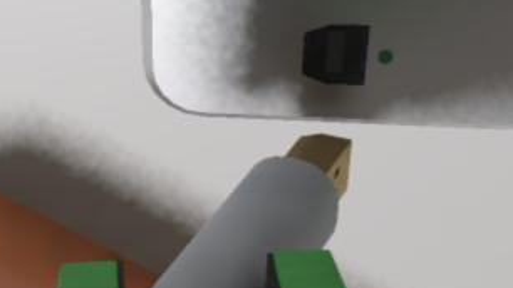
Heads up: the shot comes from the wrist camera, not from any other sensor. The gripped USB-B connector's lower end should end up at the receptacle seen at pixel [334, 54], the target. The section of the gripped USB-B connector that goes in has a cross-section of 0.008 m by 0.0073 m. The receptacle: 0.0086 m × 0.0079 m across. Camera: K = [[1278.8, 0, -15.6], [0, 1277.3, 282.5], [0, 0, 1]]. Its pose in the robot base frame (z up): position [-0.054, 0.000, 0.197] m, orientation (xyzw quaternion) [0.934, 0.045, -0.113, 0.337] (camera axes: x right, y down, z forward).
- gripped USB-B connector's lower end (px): (324, 158)
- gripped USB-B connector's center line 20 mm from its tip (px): (269, 230)
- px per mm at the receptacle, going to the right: 7.4
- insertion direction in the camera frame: [0.24, -0.62, 0.75]
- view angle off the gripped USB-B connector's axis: 35°
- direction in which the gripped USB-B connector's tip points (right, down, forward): [0.53, -0.53, 0.66]
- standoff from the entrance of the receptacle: 8.8 mm
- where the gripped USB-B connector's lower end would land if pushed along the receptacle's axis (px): (327, 125)
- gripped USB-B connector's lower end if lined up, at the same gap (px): (332, 86)
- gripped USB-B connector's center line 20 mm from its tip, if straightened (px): (318, 243)
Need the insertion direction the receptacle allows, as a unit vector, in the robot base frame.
[0.00, 0.00, -1.00]
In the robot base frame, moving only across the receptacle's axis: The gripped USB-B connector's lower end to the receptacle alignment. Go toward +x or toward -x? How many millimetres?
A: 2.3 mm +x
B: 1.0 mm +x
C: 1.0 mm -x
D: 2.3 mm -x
C
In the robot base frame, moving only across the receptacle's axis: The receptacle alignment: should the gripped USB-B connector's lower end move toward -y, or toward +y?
+y
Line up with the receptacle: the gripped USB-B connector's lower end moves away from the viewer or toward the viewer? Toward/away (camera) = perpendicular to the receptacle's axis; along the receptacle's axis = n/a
toward
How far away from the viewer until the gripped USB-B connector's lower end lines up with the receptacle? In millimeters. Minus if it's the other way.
-11.5
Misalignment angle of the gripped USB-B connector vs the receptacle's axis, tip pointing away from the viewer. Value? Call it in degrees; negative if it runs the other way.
2
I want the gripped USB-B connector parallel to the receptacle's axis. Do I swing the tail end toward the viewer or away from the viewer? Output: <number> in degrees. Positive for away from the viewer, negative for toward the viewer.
2
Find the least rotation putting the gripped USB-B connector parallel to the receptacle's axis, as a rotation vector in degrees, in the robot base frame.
[0, 18, 0]
